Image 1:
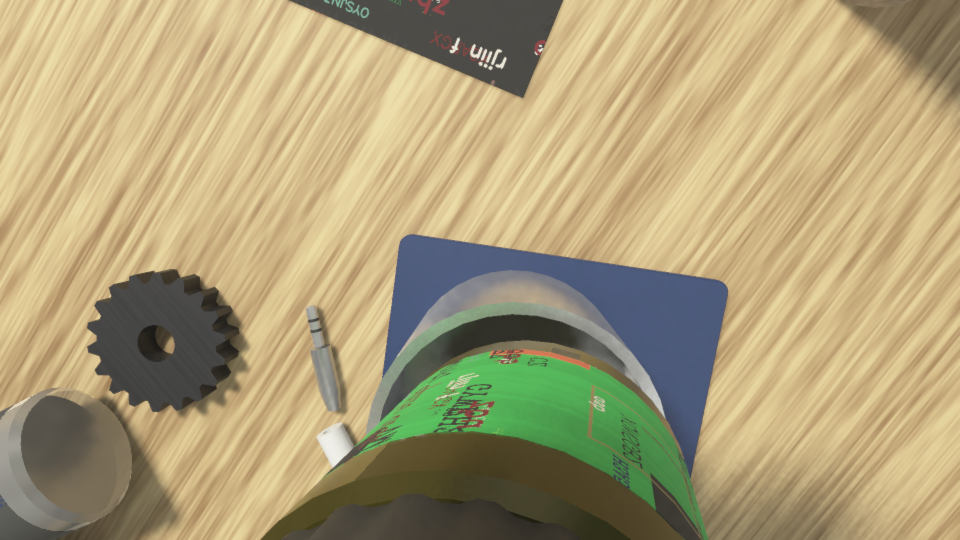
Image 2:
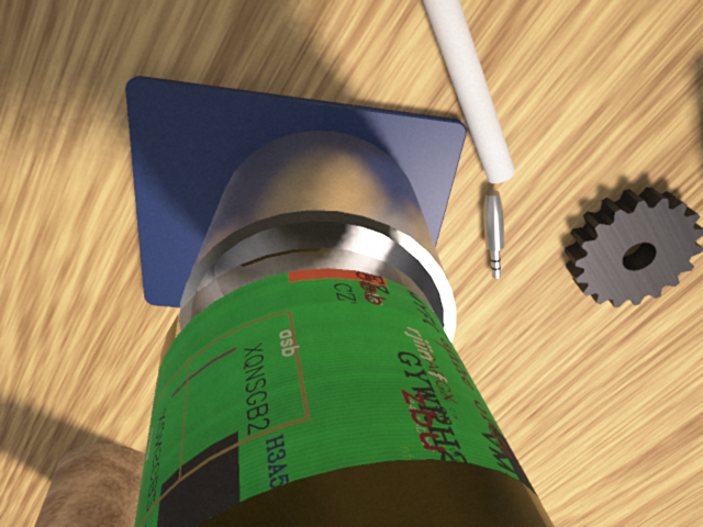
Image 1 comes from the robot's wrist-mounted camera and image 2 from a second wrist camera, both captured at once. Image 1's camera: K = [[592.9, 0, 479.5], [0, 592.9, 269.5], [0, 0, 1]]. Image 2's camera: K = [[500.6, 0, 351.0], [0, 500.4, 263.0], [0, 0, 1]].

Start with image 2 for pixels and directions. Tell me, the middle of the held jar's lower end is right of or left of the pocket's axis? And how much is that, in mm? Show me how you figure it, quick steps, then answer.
Leading end at (305, 360), pocket at (319, 333)
Gap along the axis ≈ 12.0 mm
Pushed straight in, it lands at (306, 327)
Its miss has a component of 12.9 px left
Scale that way ≈ 3.96 px/mm
Offset = 12.9 / 3.96 = 3.3 mm
Answer: left, 3.3 mm
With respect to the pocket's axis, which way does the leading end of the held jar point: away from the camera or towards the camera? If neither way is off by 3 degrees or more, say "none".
none
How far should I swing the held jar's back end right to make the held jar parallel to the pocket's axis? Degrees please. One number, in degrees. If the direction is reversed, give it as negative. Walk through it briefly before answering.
Leading end at (305, 360)
30 mm back along its center line: (327, 473)
If it were straight, that would be at (299, 475)
The difference has a component of 27.1 px right
At about 5.5 px/mm, that's 27.1 / 5.5 = 4.9 mm
Its back end leans asin(4.9 / 30) = 9° that way, so its leading end points left
Answer: -9
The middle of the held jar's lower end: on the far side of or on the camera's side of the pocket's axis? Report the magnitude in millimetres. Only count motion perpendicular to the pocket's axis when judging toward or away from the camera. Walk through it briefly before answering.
Image 2: leading end at (305, 360), pocket at (319, 333)
Image 1: leading end at (531, 485), pocket at (515, 451)
Let g be the gap along the axis, d the offset away from image 2's camera, and s the offset to the right in image 2
s ≈ -3.3 mm
In image 2 it looks 6.2 mm out along the axis: 0.64 g + 0.76 d + 0.02 s = 6.2
In image 1 it looks 6.9 mm out along the axis: 0.41 g - 0.91 d - 0.09 s = 6.9
Solving: g = 12.0 mm, d = -1.9 mm
Answer: camera's side, 1.9 mm
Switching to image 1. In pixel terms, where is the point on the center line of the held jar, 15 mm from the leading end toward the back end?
(521, 523)
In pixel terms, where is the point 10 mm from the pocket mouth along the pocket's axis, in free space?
(516, 471)
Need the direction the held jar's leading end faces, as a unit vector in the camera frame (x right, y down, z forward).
[0.21, -0.11, 0.97]
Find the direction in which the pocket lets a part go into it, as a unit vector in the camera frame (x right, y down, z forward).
[0.05, -0.13, 0.99]
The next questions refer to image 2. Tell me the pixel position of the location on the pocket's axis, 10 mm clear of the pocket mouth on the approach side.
(319, 360)
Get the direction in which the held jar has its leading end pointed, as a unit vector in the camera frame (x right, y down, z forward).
[-0.21, -0.53, 0.82]
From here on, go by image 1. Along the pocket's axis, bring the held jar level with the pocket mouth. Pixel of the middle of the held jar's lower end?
(529, 460)
